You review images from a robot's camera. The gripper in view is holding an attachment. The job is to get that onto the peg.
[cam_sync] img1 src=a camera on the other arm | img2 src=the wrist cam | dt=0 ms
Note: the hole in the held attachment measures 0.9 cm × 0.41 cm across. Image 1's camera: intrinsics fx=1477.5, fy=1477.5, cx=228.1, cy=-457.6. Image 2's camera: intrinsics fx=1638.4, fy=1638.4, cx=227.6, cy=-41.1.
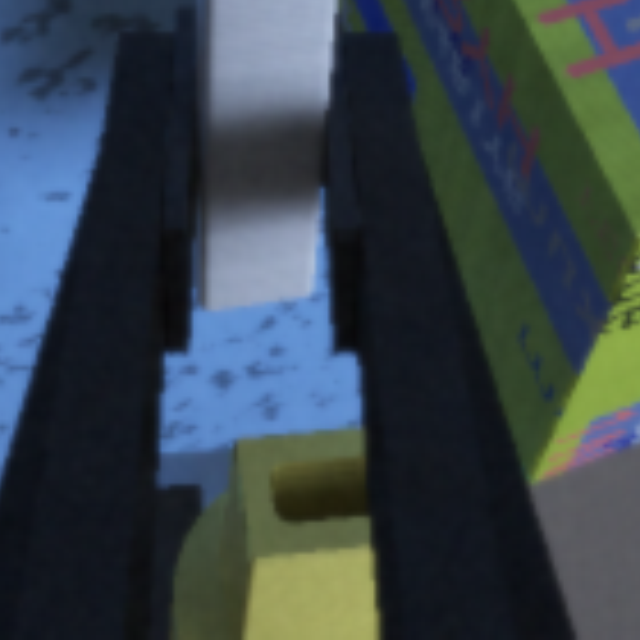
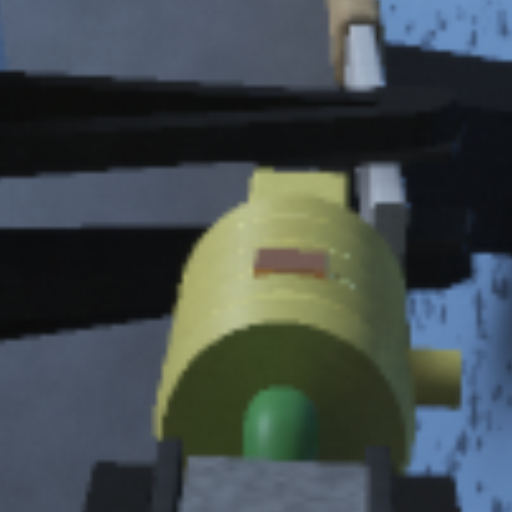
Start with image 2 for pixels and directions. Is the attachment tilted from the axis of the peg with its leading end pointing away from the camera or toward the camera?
Toward

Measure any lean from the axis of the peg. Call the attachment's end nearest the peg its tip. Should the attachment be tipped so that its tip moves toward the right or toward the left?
Its tip should move toward the left.

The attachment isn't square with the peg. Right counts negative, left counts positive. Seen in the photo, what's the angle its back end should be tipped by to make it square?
-3°

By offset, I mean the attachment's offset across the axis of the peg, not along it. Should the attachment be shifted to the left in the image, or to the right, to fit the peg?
It should be shifted to the right.

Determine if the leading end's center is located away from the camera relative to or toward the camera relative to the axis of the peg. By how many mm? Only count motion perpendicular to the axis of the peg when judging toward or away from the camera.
6 mm toward

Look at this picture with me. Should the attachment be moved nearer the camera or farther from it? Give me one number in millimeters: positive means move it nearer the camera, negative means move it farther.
-6 mm
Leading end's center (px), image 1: [334, 488]
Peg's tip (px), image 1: [253, 281]
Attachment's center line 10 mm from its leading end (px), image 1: [320, 568]
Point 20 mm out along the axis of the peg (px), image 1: [246, 438]
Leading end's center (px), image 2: [298, 239]
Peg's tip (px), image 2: [387, 242]
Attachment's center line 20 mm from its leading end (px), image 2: [290, 352]
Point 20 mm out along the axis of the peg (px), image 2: [401, 335]
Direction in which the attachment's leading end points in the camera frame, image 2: [0.08, -0.29, 0.96]
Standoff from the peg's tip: 11 mm
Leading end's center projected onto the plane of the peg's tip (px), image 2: [297, 194]
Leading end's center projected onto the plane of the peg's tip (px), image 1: [344, 397]

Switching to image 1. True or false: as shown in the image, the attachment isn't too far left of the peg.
True
